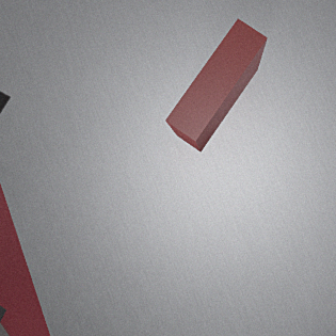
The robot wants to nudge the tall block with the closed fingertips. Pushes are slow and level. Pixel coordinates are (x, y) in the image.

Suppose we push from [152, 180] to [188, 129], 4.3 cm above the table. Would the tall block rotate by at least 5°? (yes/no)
no
